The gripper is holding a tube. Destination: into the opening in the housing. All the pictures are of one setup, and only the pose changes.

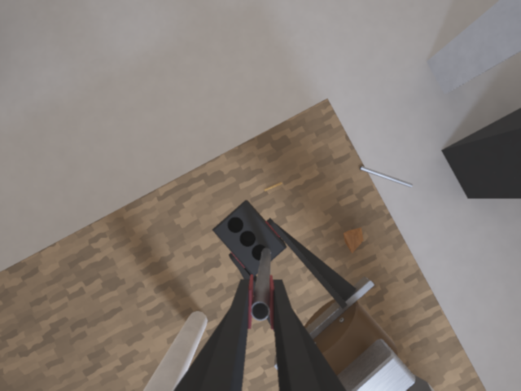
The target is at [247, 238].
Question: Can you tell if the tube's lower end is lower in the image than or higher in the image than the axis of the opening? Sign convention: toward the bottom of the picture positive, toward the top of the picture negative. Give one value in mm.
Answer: 13
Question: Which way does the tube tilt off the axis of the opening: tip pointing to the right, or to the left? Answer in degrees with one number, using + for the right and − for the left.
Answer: 2.5
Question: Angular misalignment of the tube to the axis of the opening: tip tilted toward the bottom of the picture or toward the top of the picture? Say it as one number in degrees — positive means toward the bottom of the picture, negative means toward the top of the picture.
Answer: -0.1
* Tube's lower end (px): [266, 252]
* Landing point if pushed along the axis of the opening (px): [266, 252]

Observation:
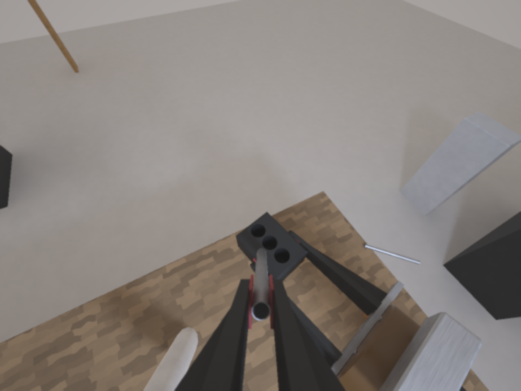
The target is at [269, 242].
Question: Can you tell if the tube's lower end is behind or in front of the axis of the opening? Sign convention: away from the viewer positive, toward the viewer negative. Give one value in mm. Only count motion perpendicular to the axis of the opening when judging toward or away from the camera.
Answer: -14
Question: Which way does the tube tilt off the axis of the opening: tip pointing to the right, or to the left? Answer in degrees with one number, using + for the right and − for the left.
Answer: -1.6
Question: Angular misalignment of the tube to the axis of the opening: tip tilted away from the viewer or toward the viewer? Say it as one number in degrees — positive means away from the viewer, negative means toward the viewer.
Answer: 32.8
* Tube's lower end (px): [261, 252]
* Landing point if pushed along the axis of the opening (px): [261, 254]

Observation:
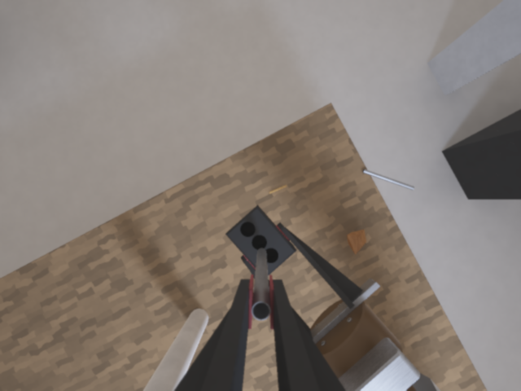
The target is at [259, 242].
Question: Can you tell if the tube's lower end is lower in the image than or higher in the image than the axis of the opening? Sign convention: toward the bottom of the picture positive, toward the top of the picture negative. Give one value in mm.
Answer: 8
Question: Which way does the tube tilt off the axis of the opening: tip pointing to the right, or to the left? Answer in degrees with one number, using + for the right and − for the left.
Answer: 0.1
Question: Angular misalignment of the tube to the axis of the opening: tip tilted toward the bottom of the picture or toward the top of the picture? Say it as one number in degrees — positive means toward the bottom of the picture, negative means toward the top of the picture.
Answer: 0.1
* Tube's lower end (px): [261, 252]
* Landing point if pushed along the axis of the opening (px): [261, 249]

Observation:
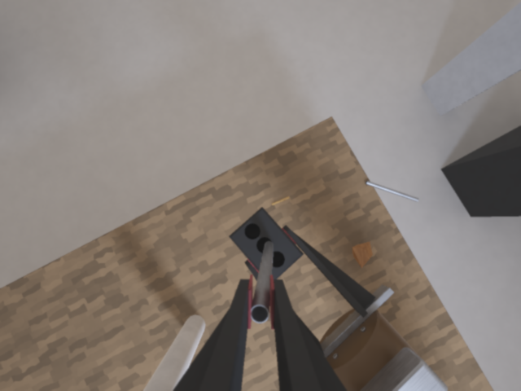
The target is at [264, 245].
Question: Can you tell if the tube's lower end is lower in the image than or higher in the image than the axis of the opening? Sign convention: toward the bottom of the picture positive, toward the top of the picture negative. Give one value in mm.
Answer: 0
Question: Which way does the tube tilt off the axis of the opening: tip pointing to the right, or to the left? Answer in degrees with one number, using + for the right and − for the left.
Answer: 3.9
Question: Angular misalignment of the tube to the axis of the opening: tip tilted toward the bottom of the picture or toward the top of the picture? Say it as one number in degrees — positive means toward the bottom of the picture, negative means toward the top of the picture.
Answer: -9.1
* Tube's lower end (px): [269, 245]
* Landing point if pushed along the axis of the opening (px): [269, 245]

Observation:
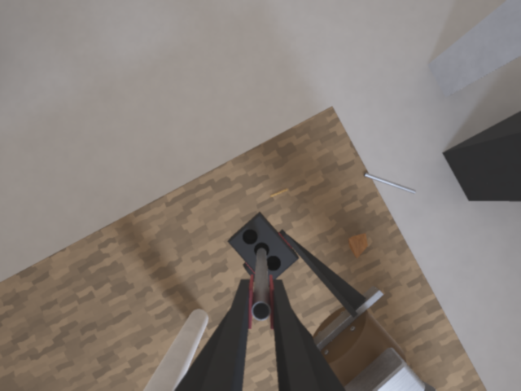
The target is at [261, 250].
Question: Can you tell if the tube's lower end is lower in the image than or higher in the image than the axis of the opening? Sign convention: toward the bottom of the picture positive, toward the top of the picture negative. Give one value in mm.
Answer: 0
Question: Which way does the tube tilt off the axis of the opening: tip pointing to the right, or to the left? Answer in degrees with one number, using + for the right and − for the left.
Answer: 0.0
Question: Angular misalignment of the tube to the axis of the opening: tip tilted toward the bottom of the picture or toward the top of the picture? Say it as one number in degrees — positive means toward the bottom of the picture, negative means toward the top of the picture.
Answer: 0.0
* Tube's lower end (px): [261, 252]
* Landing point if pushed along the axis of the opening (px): [261, 250]
